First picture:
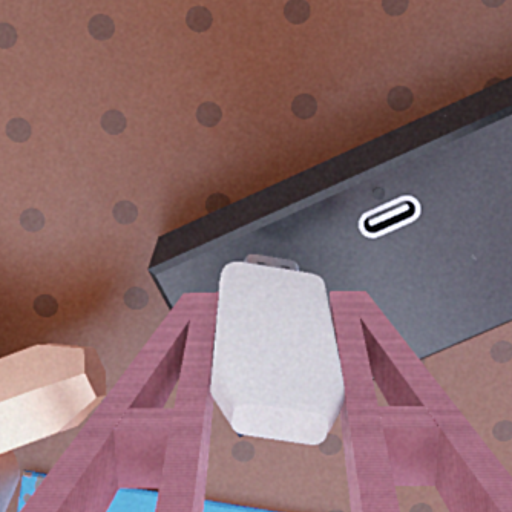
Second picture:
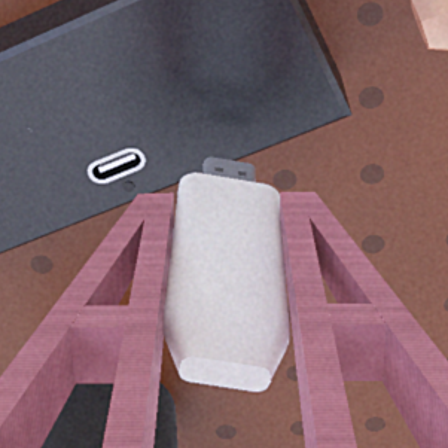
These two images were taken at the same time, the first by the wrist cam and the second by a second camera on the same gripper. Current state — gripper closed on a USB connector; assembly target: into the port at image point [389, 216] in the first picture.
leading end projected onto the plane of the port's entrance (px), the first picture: (270, 245)
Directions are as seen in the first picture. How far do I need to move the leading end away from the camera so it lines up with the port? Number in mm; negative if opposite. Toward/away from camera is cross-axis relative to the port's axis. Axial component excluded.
-0.8
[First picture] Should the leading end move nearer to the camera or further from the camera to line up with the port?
nearer
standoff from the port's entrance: 7.1 mm
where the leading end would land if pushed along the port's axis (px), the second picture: (229, 141)
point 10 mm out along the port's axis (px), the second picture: (107, 202)
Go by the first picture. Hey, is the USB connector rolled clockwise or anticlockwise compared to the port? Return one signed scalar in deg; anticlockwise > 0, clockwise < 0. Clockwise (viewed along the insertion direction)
-36
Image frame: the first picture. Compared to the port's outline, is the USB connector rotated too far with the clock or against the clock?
with
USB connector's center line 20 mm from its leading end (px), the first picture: (274, 328)
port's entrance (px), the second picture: (116, 165)
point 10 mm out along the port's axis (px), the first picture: (399, 240)
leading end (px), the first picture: (271, 264)
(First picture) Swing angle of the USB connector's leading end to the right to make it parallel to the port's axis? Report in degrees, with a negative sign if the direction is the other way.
1
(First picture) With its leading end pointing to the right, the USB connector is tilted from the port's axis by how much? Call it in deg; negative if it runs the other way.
-1
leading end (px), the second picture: (229, 165)
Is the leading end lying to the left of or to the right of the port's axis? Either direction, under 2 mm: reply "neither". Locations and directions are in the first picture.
left
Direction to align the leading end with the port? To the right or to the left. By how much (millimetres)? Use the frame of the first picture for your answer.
right, 19.7 mm
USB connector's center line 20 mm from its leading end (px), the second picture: (227, 251)
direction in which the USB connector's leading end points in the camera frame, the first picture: [-0.02, -0.21, 0.98]
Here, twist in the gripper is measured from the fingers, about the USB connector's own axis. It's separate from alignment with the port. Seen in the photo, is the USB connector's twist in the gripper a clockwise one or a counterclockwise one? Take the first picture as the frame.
It's a clockwise twist.
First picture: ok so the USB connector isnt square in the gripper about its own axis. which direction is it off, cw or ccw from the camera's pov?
cw
